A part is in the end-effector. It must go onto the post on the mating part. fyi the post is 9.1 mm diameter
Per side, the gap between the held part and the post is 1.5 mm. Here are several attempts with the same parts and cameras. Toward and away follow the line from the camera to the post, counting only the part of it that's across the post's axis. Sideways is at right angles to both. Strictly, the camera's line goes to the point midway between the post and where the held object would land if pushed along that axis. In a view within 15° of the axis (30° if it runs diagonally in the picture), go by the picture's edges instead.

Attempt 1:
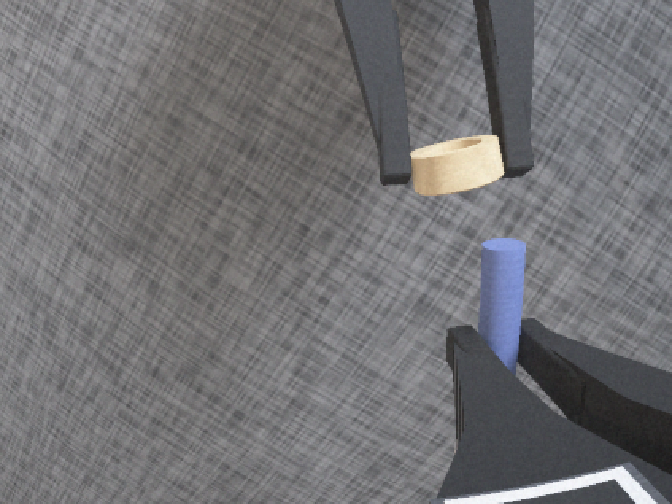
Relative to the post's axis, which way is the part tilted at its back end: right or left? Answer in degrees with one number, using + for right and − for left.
-10
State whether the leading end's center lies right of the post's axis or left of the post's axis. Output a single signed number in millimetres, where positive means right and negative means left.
-9
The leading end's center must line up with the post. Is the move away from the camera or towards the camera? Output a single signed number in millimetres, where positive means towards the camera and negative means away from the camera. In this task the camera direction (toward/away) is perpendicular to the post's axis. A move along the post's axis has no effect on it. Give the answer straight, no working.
1
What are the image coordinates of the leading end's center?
(459, 182)

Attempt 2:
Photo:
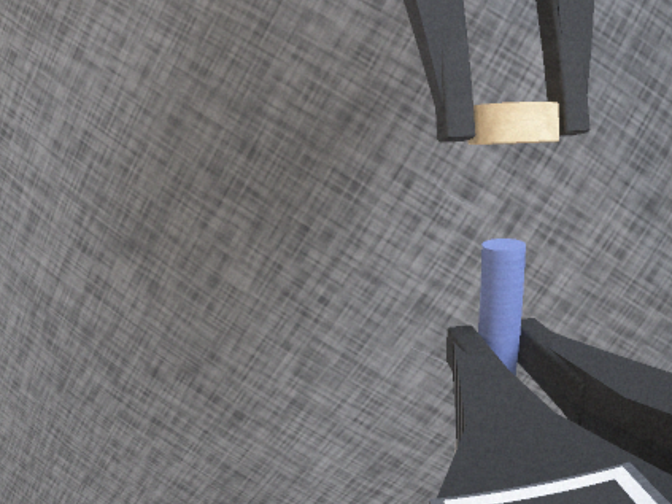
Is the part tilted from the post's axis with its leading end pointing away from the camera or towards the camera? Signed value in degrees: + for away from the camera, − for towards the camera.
-5
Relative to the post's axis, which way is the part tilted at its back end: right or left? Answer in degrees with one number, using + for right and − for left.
-1
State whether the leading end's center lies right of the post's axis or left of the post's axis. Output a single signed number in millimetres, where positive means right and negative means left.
2
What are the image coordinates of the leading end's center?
(513, 143)

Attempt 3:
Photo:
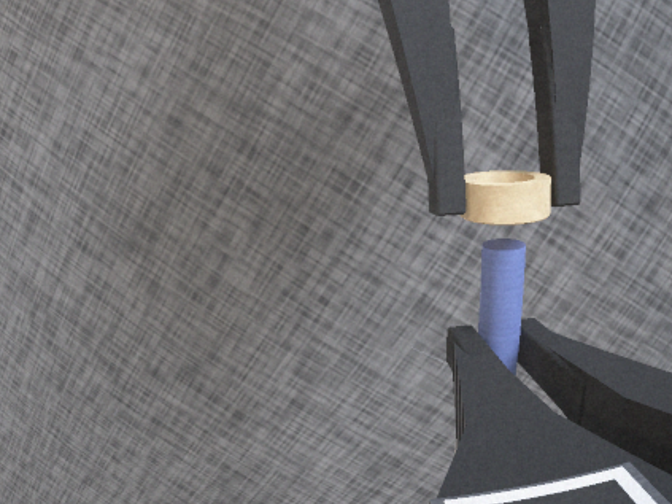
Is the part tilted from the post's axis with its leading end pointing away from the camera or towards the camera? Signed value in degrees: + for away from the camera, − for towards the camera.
0
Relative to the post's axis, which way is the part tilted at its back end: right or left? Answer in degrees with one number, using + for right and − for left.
0
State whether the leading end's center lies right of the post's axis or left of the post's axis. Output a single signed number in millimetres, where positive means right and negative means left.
0
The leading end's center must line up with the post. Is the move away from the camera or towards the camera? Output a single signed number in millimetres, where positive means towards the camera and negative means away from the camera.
0
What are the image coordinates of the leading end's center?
(504, 214)

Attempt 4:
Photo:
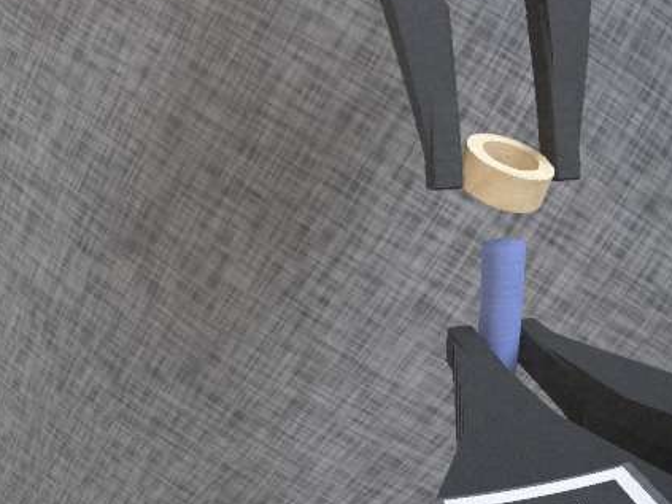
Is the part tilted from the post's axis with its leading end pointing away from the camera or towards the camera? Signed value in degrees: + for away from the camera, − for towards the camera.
15
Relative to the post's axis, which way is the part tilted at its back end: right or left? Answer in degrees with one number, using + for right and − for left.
20
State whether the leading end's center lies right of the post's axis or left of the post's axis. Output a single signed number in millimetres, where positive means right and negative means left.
-1
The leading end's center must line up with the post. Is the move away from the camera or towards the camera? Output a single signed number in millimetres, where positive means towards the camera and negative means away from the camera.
1
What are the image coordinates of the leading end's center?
(498, 188)
